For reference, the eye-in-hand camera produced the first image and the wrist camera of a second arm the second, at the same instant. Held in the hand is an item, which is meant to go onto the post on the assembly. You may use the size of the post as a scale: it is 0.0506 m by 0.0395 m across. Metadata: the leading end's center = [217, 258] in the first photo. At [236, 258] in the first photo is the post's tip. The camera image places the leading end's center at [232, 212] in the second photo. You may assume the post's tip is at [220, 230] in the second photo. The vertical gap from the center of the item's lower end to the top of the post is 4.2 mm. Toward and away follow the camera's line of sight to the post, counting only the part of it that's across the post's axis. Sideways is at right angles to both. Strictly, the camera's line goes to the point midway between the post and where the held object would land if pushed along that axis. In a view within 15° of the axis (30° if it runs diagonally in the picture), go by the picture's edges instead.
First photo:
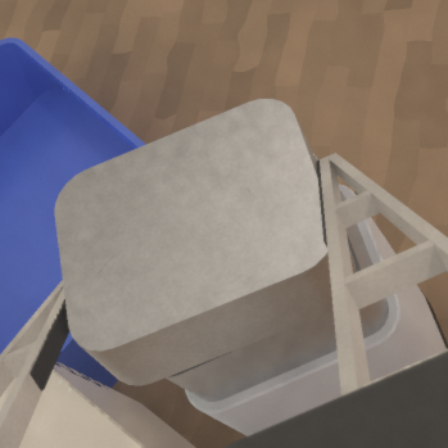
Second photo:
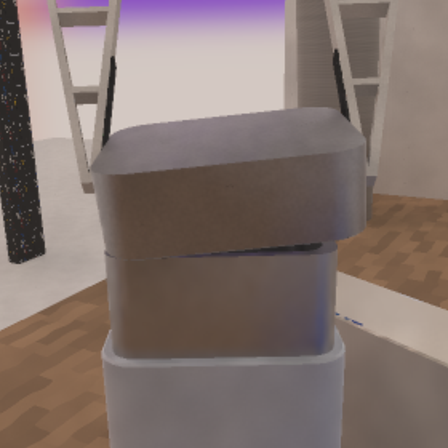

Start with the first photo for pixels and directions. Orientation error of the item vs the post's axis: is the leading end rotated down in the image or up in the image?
Down
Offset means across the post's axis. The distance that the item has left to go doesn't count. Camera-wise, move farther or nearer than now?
Nearer
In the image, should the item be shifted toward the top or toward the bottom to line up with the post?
Toward the top
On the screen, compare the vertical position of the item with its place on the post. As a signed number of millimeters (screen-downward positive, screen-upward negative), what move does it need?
-2.8 mm
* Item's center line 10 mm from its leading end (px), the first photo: [200, 236]
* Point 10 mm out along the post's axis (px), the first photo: [218, 242]
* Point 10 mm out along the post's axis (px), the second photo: [219, 189]
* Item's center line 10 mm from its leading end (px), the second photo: [228, 172]
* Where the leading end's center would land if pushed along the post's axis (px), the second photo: [232, 229]
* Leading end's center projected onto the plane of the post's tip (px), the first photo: [224, 265]
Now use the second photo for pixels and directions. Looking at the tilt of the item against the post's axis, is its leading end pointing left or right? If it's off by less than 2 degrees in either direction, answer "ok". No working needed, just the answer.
Right
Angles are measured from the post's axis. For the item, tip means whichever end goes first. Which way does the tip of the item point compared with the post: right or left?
Right
